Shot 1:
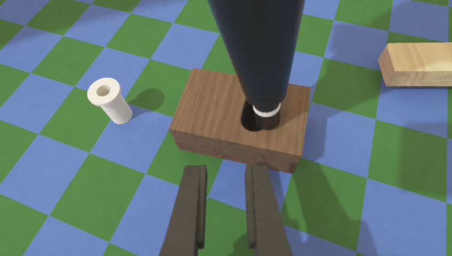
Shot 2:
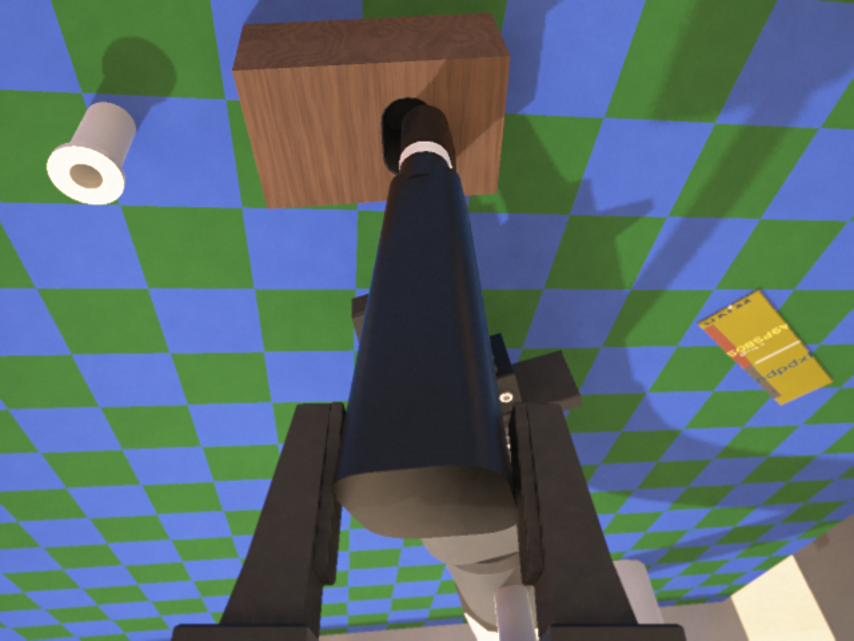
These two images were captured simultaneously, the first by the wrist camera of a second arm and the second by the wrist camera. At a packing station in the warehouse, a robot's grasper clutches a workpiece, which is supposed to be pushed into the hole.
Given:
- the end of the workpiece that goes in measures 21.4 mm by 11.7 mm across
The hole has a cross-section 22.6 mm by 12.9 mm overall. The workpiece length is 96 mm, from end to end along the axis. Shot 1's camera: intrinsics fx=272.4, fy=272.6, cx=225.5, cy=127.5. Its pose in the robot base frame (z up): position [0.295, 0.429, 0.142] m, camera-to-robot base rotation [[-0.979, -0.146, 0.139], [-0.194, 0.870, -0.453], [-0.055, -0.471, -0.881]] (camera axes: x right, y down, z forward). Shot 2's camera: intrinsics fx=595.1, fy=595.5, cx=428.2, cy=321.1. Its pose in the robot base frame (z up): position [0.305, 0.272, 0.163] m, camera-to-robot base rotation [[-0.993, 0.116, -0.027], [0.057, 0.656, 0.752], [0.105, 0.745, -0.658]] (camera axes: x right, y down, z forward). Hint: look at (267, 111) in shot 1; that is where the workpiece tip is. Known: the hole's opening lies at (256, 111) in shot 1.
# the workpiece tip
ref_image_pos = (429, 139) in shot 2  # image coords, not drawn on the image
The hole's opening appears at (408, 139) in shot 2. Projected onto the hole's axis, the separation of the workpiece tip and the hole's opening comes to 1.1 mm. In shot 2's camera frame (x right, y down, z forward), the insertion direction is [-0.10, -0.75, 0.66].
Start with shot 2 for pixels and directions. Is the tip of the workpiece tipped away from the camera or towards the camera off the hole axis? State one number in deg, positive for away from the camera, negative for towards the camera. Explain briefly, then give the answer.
If it were straight, the workpiece would be seen about 32° from end-on
It's seen about 36° from end-on
Its back end leans 36 - 32 = 4° away from the camera, so its tip points towards the camera
Final answer: -4
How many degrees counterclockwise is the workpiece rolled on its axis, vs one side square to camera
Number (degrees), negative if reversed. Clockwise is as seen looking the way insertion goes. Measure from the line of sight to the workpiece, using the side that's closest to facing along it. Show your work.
Across its tip, its midline runs from (408, 143) to (450, 135)
Square to the camera, that would run from (408, 139) to (451, 139)
So it's rolled about 13° counterclockwise
Final answer: 13
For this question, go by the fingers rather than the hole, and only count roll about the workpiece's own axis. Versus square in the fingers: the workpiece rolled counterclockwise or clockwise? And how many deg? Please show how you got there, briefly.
Across its tip, its midline runs from (408, 143) to (450, 135)
Square in the fingers, that would run from (408, 139) to (451, 139)
So it's rolled about 13° counterclockwise
Final answer: counterclockwise, 13°
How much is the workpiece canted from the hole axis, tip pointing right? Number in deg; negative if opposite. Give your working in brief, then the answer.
Tip at (429, 139)
50 mm back along its center line: (429, 288)
If it were straight, that would be at (455, 273)
The difference has a component of 28.0 px left
At about 4.87 px/mm, that's 28.0 / 4.87 = 5.7 mm
Its back end leans asin(5.7 / 50) = 7° that way, so its tip points right
Final answer: 7
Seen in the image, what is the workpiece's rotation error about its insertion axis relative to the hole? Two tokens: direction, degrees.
anticlockwise 13
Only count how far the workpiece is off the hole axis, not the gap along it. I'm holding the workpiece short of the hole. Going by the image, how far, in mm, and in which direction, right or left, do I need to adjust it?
5.4 mm, left
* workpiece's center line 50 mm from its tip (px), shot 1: (261, 40)
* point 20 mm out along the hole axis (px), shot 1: (258, 87)
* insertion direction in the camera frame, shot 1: [0.06, 0.47, 0.88]
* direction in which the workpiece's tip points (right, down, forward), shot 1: [0.18, 0.42, 0.89]
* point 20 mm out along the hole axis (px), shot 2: (415, 185)
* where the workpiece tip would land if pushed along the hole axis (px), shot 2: (429, 137)
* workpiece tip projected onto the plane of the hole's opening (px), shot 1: (267, 112)
